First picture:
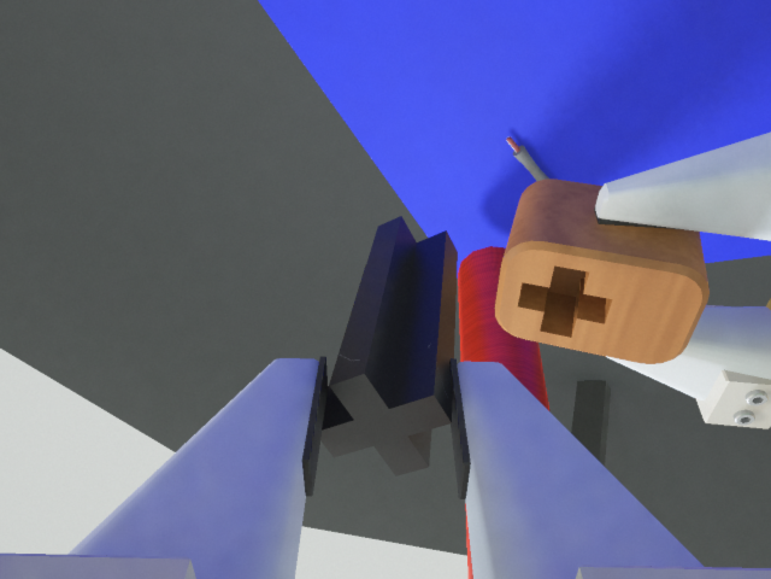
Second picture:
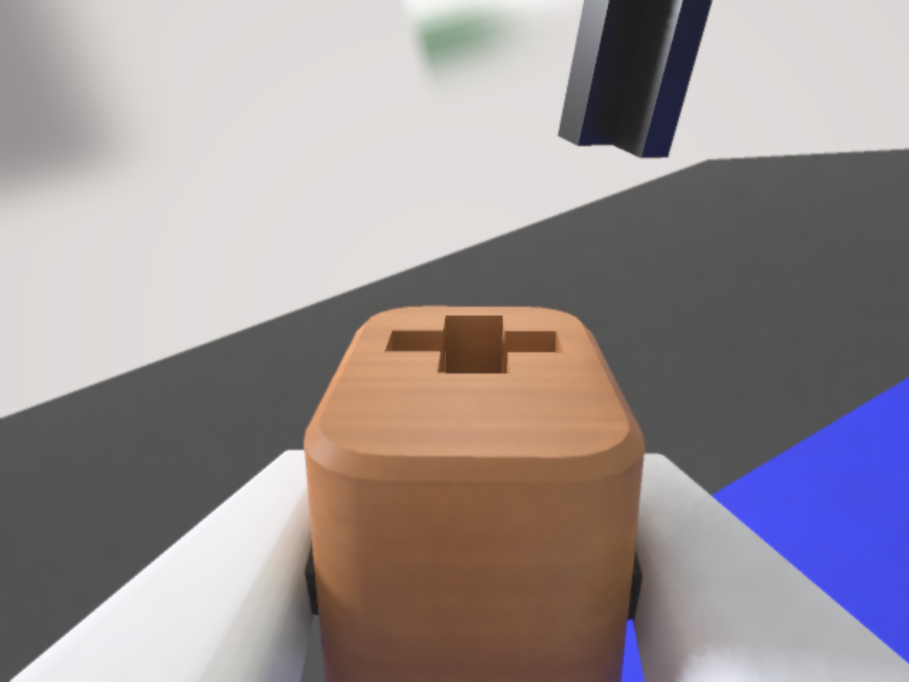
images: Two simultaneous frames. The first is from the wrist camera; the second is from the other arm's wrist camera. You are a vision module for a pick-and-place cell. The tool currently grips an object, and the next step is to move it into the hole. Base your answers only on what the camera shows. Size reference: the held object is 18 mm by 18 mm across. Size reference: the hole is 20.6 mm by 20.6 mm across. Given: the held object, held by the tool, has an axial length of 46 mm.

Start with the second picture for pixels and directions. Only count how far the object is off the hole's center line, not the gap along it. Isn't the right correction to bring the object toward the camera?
Yes
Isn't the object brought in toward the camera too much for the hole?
No
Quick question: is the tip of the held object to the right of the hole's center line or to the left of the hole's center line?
Right
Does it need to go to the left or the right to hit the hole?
left
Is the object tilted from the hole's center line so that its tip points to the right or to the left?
Left
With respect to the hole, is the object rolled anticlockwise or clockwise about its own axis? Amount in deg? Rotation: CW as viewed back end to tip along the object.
30° anticlockwise
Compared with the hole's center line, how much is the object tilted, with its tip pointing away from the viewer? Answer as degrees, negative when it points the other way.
10
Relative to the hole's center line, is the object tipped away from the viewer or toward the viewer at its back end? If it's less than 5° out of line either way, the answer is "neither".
Toward
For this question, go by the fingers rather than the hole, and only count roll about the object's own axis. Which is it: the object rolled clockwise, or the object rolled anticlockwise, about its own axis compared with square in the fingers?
Anticlockwise
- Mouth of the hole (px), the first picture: (563, 303)
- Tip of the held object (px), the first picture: (411, 258)
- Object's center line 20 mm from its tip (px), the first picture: (401, 315)
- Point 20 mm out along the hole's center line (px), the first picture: (555, 362)
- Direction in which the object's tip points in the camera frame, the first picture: [0.12, -0.53, 0.84]
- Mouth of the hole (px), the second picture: (473, 340)
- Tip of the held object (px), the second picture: (615, 140)
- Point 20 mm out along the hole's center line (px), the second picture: (474, 169)
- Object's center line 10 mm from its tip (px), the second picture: (631, 71)
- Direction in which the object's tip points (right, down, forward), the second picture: [-0.12, 0.85, 0.51]
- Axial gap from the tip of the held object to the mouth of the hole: 21.4 mm
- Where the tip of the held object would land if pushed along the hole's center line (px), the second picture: (605, 276)
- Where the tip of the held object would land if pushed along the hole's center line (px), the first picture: (437, 204)
